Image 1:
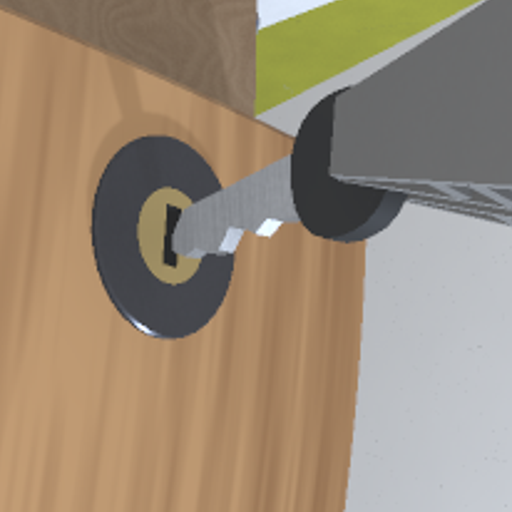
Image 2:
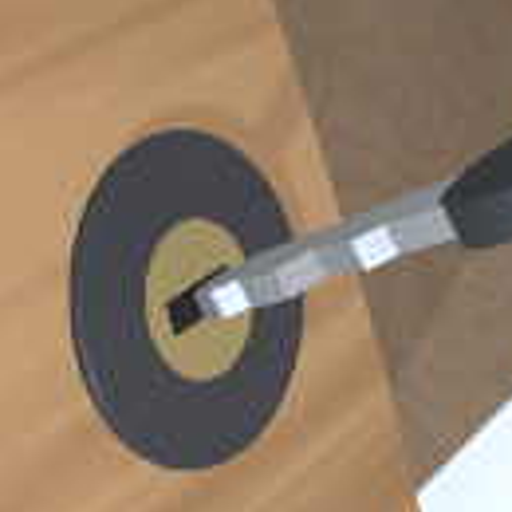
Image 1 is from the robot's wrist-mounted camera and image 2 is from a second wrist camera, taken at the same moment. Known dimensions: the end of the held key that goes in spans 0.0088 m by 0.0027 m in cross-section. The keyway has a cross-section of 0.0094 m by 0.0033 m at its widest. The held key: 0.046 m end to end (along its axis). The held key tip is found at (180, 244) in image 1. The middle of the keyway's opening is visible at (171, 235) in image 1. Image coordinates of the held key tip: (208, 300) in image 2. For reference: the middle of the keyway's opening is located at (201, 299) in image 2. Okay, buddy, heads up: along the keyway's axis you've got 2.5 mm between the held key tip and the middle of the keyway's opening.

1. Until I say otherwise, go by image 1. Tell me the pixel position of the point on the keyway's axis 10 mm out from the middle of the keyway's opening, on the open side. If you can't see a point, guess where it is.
(220, 229)

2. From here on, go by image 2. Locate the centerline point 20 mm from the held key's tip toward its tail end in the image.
(385, 233)

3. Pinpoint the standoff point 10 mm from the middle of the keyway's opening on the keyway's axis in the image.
(285, 296)

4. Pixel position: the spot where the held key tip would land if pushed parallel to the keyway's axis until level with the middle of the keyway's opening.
(188, 301)

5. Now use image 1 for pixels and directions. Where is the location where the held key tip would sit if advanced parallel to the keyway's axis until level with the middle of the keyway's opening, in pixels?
(168, 245)

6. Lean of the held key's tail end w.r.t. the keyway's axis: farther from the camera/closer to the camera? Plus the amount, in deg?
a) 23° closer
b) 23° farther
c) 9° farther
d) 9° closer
d

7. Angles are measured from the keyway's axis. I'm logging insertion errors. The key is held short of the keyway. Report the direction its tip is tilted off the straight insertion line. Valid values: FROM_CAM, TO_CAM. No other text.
FROM_CAM

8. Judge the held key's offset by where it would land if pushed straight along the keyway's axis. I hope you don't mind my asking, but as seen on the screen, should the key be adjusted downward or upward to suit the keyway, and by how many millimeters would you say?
Upward, 1.4 mm

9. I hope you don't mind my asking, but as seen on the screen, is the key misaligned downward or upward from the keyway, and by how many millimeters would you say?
Downward, 1.4 mm
